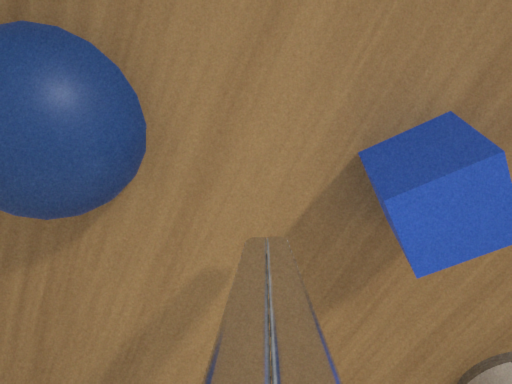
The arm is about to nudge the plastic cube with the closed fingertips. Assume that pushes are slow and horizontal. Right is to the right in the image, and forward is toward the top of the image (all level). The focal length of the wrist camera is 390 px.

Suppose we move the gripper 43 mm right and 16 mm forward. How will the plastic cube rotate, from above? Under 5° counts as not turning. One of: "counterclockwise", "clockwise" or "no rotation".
no rotation

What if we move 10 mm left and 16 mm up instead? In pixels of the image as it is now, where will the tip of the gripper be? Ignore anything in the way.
(236, 272)

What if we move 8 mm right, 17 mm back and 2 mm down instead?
(286, 274)

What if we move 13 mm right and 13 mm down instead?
(301, 218)
